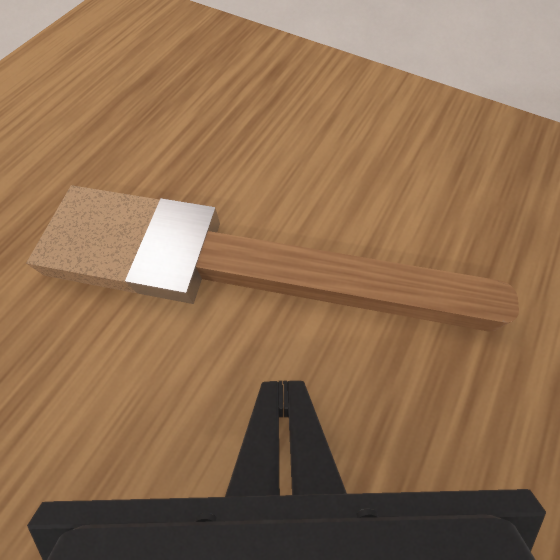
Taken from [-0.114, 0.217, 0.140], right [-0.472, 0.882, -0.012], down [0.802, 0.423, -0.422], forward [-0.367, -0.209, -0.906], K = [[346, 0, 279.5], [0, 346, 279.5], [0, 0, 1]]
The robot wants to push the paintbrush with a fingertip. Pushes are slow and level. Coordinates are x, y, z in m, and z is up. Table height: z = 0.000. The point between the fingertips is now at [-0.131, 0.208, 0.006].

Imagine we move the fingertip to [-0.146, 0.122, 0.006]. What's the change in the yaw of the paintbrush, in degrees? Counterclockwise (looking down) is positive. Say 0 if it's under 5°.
-7

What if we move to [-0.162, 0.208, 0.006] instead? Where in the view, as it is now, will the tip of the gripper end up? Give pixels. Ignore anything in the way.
[318, 316]

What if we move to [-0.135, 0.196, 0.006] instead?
[262, 360]
